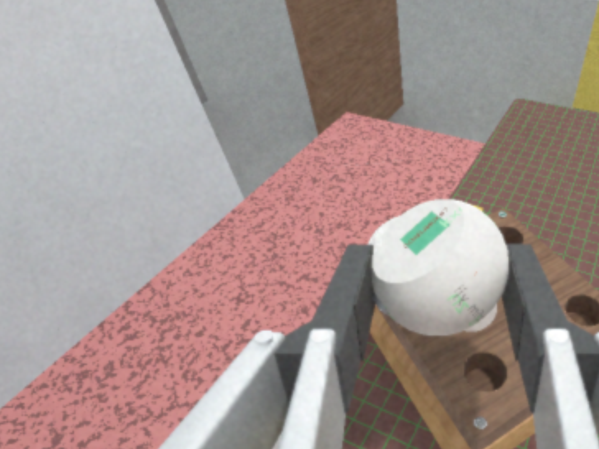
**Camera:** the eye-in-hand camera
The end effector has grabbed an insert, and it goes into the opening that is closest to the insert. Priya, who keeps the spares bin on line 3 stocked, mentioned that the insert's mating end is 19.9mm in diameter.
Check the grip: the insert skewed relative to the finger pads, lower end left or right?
Right

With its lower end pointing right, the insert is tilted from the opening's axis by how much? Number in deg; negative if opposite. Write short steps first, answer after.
Lower end at (477, 312)
50 mm back along its center line: (417, 239)
If it were straight, that would be at (486, 228)
The difference has a component of 68.1 px left
At about 2.82 px/mm, that's 68.1 / 2.82 = 24.1 mm
Its tail end leans asin(24.1 / 50) = 29° that way, so its lower end points right
Final answer: +29

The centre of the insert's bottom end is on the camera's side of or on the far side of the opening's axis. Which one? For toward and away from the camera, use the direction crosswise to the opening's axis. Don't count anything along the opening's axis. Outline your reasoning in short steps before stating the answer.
Lower end at (477, 312), opening at (485, 370)
Gap along the axis ≈ 33.4 mm
Pushed straight in, it lands at (472, 351)
Its miss has a component of 16.7 px away from the camera
Scale that way ≈ 1.83 px/mm
Offset = 16.7 / 1.83 = 9.1 mm
Final answer: Far side

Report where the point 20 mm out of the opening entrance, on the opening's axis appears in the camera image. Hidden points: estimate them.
(489, 349)

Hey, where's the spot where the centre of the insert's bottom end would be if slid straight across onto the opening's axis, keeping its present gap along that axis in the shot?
(492, 333)
